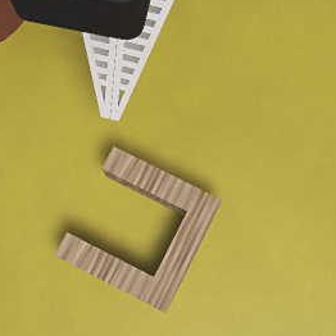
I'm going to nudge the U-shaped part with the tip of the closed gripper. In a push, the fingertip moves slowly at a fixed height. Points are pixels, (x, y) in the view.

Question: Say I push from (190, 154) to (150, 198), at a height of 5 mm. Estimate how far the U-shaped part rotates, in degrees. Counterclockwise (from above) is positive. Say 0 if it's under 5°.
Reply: 12
